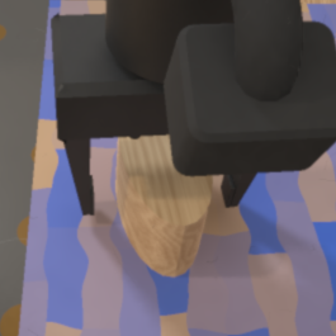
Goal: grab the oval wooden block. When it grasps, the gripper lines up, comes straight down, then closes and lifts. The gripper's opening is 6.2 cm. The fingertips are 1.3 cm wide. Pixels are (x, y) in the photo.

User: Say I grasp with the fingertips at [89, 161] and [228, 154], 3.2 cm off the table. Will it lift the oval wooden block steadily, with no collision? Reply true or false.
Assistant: true
